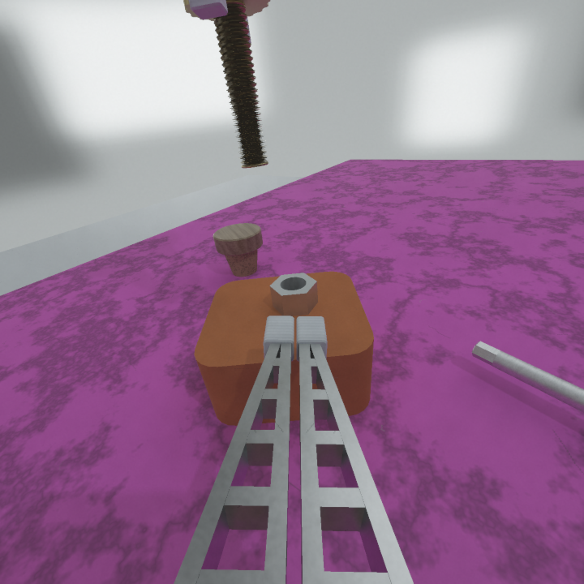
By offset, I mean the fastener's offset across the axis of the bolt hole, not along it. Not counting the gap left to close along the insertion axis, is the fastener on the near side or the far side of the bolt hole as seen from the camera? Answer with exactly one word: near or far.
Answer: far

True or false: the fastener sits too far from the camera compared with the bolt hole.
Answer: True

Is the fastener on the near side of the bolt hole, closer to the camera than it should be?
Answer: No

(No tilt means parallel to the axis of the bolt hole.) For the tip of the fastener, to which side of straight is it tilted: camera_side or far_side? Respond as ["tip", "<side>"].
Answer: ["tip", "camera_side"]

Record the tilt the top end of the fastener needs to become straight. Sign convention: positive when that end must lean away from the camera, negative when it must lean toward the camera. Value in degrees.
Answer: -3°

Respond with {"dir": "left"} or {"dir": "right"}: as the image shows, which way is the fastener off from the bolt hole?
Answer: {"dir": "left"}

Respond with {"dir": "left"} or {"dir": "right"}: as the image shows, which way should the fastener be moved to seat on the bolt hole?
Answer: {"dir": "right"}

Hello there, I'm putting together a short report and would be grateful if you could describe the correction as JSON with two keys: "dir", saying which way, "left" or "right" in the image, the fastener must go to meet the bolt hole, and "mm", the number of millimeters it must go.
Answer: {"dir": "right", "mm": 10.3}
